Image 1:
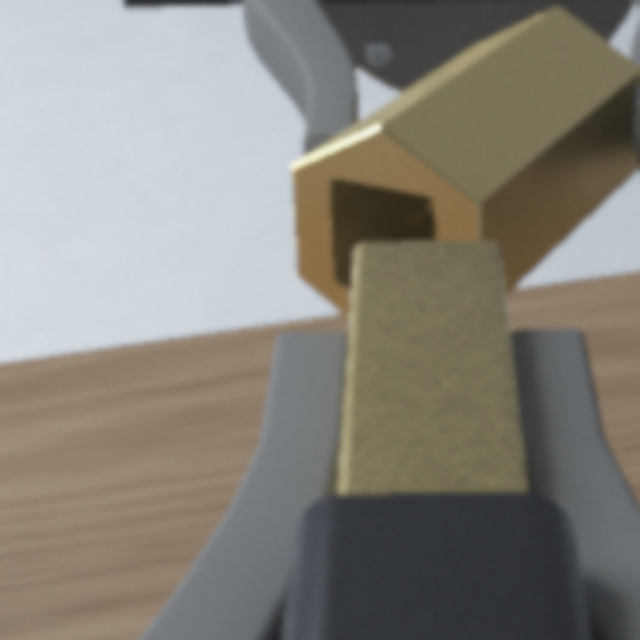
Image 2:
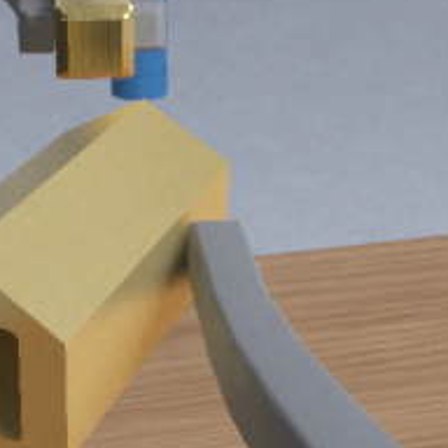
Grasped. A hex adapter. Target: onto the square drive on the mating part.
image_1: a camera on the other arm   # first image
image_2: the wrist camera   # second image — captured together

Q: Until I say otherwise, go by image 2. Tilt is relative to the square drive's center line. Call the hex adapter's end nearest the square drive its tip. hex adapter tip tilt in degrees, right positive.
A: 28

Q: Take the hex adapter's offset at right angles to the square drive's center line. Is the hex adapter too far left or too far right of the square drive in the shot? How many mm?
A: Right, 3.1 mm

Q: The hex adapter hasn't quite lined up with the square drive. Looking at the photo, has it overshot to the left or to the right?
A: It has overshot to the right.

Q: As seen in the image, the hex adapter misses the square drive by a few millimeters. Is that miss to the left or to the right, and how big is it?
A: To the right, 3.1 mm

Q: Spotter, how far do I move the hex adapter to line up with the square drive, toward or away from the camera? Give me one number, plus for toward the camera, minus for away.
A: +10.3 mm
